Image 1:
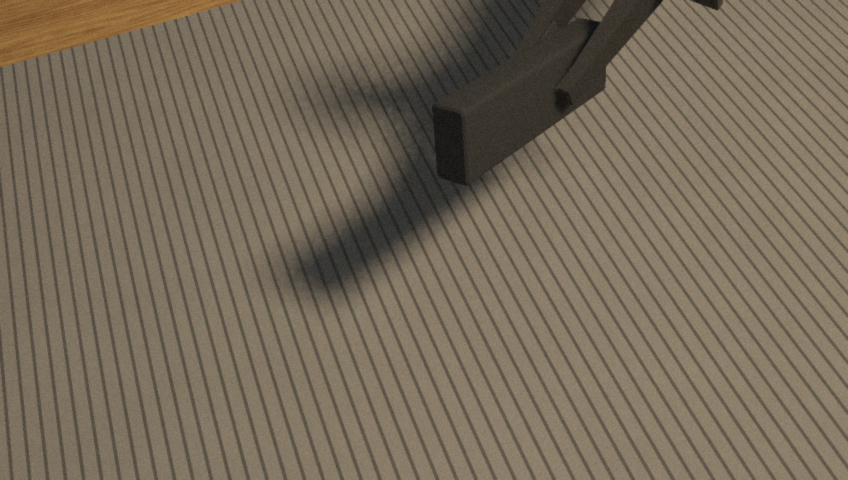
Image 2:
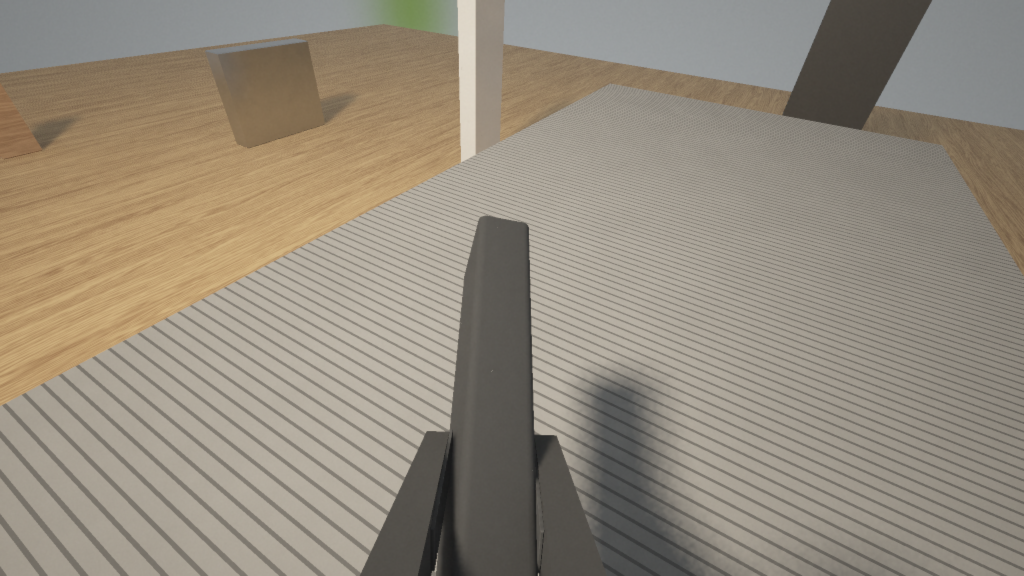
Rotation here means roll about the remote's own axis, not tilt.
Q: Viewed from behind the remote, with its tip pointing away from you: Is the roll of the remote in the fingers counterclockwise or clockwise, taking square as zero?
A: clockwise

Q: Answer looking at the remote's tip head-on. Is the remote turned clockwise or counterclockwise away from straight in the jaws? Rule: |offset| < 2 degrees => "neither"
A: counterclockwise

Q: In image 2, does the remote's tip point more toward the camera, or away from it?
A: away
